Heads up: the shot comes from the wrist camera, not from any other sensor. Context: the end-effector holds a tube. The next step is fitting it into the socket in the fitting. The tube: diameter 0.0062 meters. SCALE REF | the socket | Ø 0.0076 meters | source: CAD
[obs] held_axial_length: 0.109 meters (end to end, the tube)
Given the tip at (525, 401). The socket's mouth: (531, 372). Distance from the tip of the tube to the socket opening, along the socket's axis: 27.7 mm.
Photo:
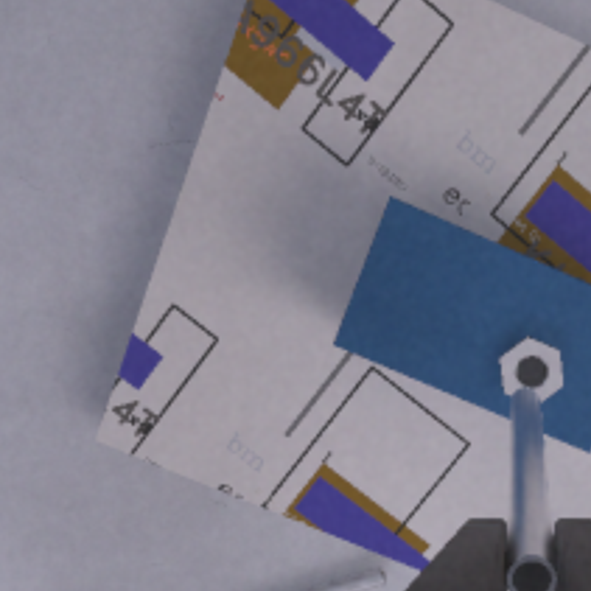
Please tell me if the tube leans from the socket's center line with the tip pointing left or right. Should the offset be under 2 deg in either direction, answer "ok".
ok
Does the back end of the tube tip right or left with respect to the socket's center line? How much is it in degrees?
left, 1.3 deg
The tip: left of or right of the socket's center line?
left
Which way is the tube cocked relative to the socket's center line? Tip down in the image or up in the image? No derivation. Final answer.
up
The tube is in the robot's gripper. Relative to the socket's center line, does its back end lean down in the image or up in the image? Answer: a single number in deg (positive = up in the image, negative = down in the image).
-3.8
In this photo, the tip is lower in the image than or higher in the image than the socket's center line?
lower
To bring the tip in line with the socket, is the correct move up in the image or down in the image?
up
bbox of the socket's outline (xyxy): [516, 356, 547, 387]
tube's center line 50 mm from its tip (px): (527, 457)
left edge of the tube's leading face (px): (511, 401)
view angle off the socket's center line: 6.0 deg
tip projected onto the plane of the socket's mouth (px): (522, 386)
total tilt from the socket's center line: 4.0 deg
